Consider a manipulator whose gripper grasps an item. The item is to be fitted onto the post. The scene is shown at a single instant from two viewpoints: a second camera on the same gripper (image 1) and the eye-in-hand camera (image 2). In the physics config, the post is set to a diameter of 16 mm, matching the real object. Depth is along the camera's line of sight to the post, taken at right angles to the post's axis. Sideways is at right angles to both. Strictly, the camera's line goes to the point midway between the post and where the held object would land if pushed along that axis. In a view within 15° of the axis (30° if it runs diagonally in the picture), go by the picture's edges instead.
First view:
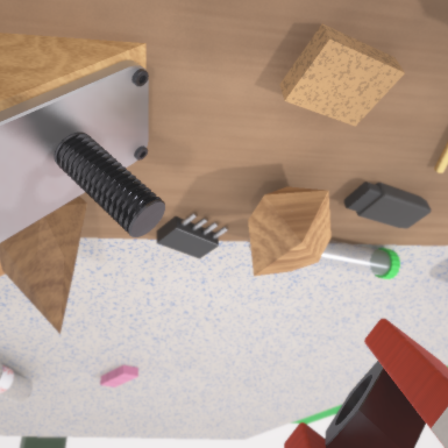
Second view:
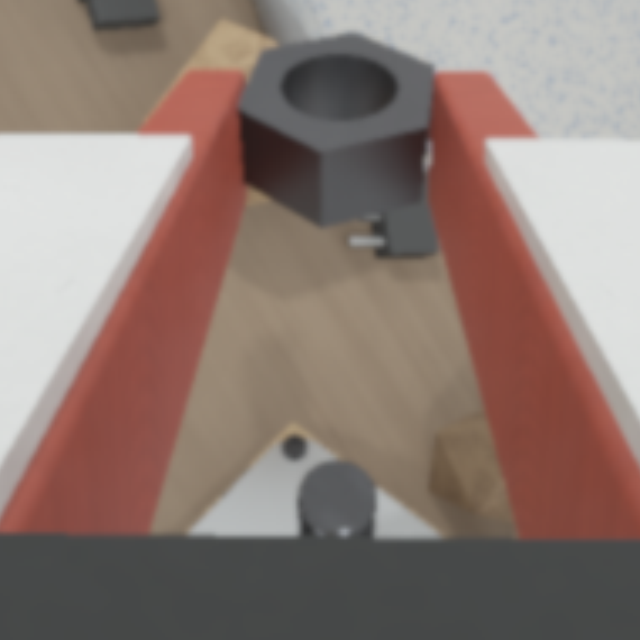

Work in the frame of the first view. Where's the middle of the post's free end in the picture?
(148, 219)

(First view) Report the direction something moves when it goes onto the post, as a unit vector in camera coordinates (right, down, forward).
[-0.73, -0.56, 0.39]

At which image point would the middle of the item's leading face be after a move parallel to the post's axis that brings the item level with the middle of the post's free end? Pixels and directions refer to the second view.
(335, 463)

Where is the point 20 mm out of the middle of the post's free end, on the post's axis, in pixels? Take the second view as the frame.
(337, 433)

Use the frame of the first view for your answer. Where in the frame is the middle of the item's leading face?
(353, 399)

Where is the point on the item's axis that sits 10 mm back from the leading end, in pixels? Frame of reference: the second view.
(339, 106)

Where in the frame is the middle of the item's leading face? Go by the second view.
(338, 161)

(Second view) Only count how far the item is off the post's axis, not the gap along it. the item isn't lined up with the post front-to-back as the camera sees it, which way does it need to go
forward, toward the camera

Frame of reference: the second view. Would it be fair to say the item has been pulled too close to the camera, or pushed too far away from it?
pushed

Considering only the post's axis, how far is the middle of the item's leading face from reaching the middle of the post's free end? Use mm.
78 mm

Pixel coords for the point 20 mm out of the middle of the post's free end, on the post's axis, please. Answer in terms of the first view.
(191, 259)

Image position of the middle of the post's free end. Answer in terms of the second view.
(337, 494)

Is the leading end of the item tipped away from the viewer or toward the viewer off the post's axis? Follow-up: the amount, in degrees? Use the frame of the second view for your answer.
0°

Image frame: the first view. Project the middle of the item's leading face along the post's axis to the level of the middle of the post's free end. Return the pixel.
(158, 221)

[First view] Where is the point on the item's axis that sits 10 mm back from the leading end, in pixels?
(386, 429)

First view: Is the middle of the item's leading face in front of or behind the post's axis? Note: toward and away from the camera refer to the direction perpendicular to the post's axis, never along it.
Behind

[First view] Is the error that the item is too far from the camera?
Yes
